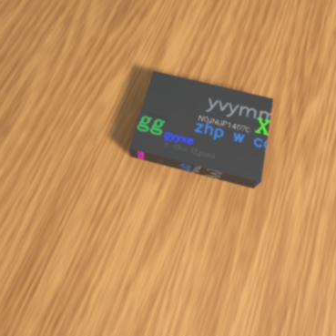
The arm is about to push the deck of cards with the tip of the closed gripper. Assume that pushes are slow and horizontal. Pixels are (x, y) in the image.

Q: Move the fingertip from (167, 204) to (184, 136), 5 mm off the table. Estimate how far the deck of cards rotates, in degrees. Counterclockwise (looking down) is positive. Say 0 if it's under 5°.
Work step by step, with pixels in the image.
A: In the image, it goes mostly up.
The center of mass is at (201, 127).
The push's line passes left of the center of mass.
Pushing up, left of the center of mass, turns it clockwise.
Answer: -8
